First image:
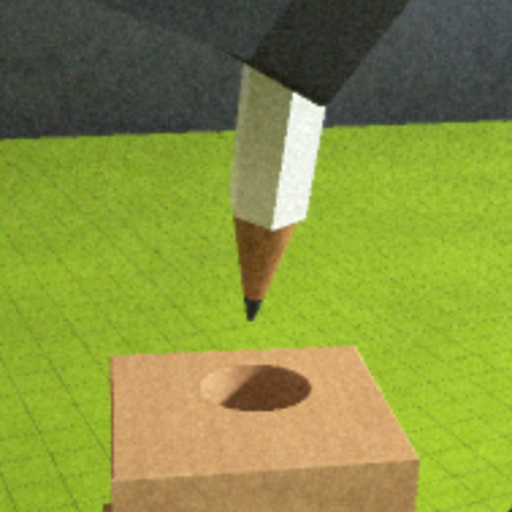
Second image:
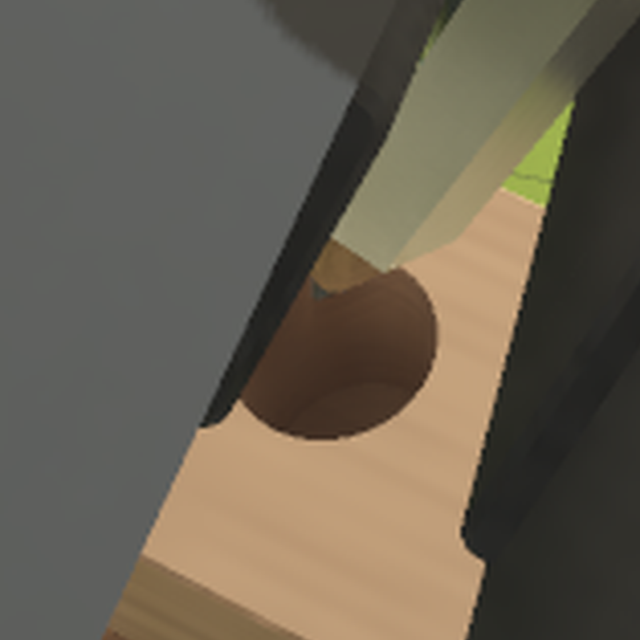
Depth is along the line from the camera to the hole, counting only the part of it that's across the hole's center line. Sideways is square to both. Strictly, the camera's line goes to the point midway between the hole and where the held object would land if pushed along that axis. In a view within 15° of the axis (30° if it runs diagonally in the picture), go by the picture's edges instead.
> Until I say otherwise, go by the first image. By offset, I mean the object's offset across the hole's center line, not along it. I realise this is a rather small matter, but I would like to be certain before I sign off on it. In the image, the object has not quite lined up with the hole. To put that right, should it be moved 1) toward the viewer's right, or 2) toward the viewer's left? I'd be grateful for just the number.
1
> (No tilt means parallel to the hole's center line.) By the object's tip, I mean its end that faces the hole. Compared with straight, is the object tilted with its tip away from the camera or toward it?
It's tilted with its tip away from the camera.
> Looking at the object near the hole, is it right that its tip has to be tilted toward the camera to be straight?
Yes
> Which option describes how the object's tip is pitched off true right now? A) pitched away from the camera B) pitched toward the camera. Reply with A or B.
A
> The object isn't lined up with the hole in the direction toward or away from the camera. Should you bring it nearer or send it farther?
Farther
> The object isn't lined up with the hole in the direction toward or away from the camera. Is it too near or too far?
Too near
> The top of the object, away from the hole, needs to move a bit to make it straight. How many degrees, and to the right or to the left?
6° to the left
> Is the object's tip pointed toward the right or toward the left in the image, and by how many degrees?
Toward the left, 6°
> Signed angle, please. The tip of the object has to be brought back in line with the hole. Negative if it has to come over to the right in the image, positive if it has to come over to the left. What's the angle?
-6°
